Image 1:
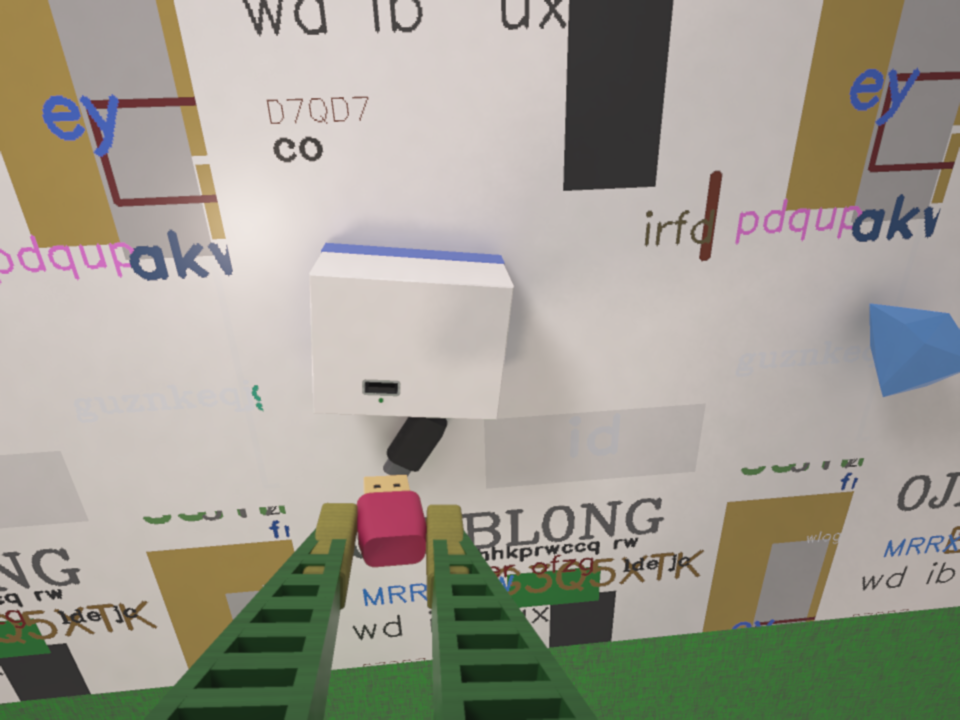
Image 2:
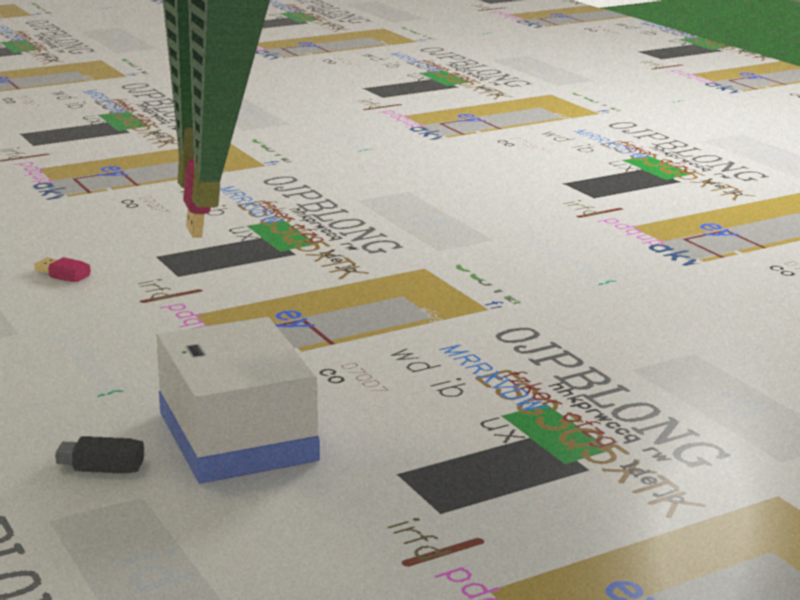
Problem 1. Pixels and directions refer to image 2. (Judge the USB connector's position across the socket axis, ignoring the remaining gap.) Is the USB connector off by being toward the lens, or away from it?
Toward the lens, 4 mm.
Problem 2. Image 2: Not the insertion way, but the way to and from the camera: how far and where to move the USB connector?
4 mm farther from the camera
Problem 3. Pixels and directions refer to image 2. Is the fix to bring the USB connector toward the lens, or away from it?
Away from the lens, 4 mm.
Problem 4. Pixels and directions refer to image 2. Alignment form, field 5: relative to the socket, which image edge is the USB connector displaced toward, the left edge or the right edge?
Right edge
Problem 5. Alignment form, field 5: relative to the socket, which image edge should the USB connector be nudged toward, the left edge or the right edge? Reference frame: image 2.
Left edge
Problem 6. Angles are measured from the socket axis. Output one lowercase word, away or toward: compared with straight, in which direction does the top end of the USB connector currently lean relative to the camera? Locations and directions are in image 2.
toward
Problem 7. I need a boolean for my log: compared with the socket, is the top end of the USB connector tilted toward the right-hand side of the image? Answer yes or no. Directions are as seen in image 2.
yes
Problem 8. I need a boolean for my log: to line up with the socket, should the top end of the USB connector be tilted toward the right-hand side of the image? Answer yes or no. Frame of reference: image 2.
no
